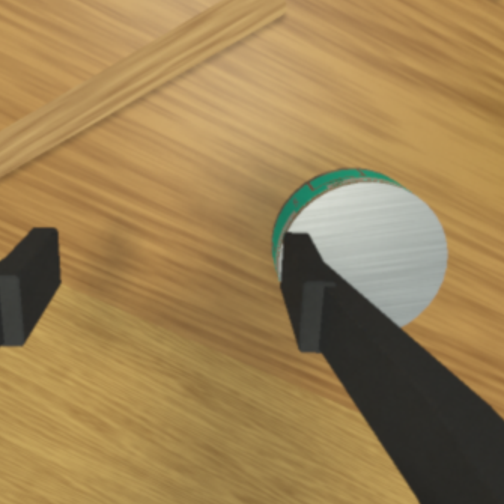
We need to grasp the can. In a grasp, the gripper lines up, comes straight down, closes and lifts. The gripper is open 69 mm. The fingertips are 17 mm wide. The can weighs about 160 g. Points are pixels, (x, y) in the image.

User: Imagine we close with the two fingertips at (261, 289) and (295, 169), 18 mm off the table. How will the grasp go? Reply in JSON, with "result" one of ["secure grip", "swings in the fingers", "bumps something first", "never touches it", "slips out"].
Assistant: {"result": "slips out"}
